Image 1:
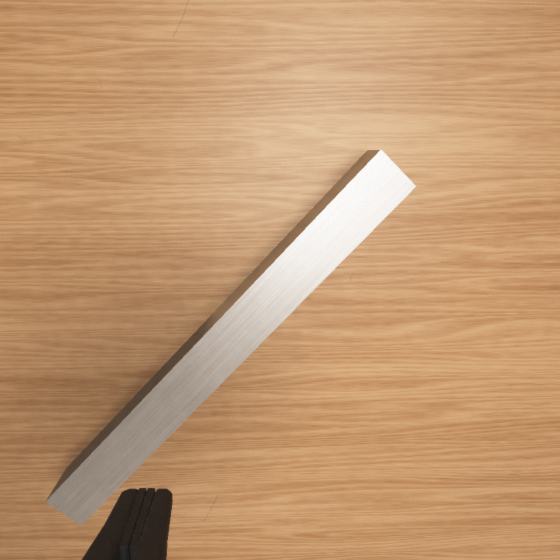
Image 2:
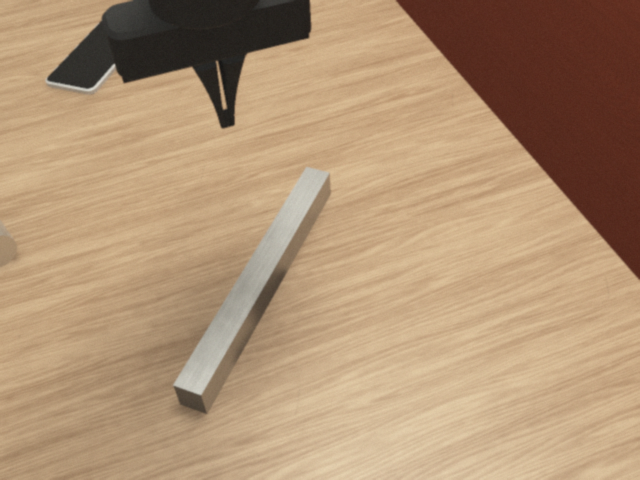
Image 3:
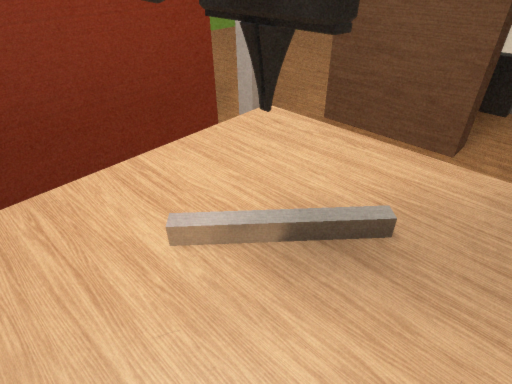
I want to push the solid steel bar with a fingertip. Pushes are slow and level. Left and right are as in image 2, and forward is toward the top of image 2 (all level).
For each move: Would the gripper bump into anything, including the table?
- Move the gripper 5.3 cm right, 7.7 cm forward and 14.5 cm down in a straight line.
Yes
